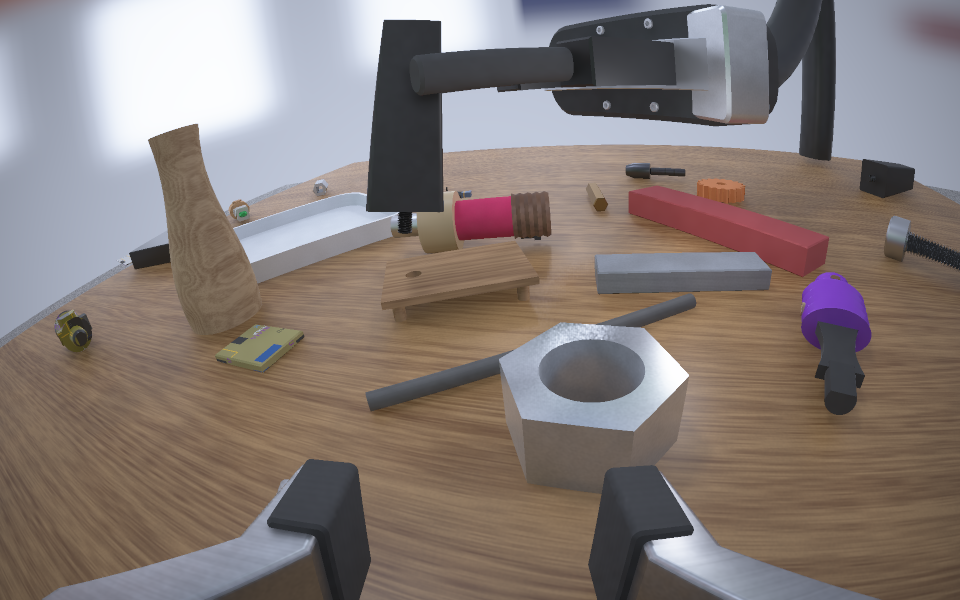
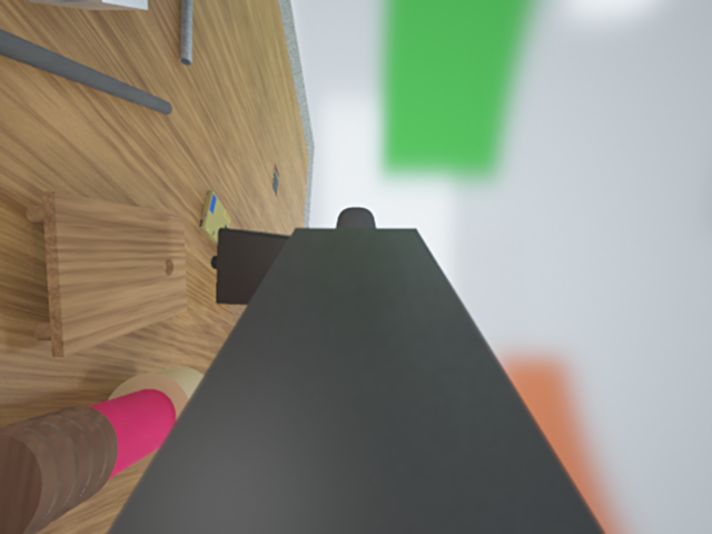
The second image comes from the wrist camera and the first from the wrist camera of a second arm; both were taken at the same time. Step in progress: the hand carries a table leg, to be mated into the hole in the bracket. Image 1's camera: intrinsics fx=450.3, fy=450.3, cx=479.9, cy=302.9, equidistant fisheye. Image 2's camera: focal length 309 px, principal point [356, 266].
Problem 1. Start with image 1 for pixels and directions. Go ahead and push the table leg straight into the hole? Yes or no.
No. Swing the table leg's rear end 11° to the left and 3° toward the viewer, pivoting on its tip. Shift the table leg 2.0 mm away from the viewer. Then slide it straight in.
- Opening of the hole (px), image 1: [413, 274]
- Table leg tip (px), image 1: [404, 232]
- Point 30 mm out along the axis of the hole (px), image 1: [400, 205]
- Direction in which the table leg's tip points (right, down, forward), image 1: [-0.05, 0.93, 0.37]
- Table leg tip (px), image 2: [214, 262]
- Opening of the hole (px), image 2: [168, 267]
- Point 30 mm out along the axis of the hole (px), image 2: [240, 267]
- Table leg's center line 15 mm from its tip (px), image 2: [247, 265]
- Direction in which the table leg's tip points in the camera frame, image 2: [-0.98, -0.08, 0.18]
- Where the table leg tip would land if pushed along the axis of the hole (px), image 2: [168, 262]
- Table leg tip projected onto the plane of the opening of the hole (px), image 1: [413, 276]
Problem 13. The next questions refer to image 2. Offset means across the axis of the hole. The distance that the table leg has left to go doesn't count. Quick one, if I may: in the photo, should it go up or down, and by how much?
Down, 2.1 mm
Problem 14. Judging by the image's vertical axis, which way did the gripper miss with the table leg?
Up
